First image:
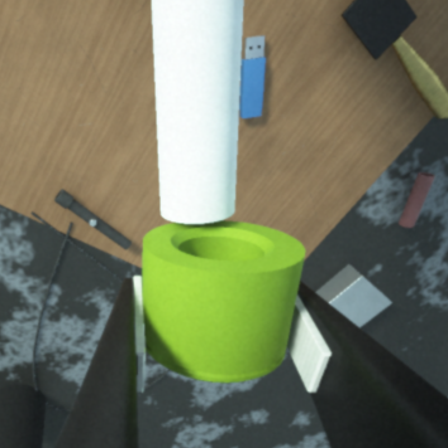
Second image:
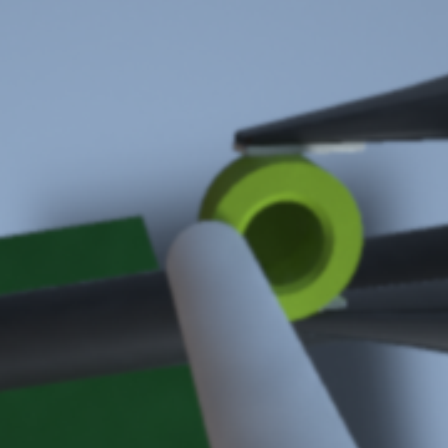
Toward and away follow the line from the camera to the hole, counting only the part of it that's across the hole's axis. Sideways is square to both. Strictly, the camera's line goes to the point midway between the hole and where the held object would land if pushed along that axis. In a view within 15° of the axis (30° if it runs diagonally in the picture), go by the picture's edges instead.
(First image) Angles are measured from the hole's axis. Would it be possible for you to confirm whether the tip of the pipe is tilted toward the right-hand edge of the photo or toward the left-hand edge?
It is tilted toward the right-hand edge.
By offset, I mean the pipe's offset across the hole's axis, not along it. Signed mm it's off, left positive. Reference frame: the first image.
5.7 mm
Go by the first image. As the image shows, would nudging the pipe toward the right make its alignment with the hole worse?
No
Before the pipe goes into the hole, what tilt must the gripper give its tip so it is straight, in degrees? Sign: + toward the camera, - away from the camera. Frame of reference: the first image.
+3°
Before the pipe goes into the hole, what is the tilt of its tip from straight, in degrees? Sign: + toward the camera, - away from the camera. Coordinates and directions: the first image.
-3°
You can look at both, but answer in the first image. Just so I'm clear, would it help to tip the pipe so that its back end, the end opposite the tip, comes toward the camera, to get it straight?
No
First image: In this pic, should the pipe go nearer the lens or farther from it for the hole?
Nearer
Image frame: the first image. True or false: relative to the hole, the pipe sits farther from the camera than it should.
True
